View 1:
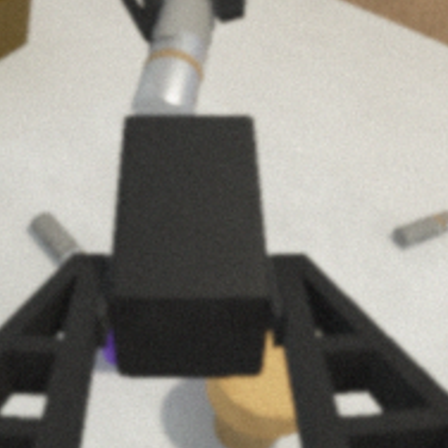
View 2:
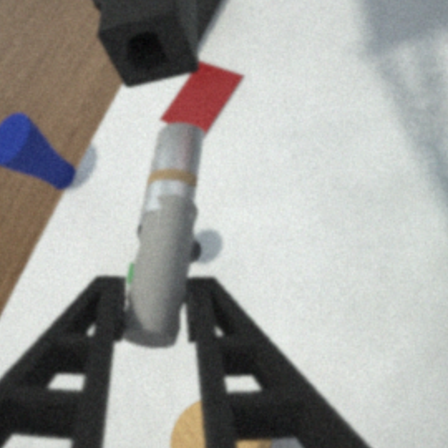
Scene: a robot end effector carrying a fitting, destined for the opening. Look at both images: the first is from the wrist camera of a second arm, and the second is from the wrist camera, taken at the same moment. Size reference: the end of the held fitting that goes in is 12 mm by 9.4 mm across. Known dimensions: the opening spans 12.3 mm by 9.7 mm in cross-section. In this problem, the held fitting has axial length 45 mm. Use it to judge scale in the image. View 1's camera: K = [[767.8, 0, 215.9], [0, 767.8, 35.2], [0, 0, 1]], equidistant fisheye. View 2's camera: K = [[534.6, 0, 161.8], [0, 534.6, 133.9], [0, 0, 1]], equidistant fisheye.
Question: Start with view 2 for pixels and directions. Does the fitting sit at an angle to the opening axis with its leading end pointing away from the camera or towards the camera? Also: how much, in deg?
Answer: 3° towards

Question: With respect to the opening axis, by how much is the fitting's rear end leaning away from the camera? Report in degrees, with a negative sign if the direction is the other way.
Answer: 3

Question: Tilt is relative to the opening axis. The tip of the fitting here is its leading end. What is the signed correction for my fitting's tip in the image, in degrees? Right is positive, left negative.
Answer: -8°

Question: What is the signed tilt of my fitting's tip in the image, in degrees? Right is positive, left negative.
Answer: 8°

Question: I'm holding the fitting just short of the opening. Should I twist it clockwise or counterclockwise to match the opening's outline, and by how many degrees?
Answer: Counterclockwise, 32 degrees.

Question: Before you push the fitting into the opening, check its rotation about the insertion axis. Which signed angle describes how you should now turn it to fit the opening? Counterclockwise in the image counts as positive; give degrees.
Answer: +32°

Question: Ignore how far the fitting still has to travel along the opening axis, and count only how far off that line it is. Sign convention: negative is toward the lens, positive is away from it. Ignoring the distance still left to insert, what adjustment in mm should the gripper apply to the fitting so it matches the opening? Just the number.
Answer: -7.3
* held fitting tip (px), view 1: (159, 121)
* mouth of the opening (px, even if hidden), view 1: (188, 161)
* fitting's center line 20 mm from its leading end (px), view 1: (177, 57)
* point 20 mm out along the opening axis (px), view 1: (188, 81)
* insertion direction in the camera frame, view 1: [0.03, 0.57, -0.82]
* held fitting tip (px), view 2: (183, 139)
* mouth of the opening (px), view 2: (149, 52)
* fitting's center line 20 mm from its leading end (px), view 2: (170, 219)
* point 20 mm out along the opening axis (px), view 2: (145, 115)
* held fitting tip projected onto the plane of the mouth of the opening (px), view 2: (183, 75)
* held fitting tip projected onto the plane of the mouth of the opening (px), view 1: (156, 203)
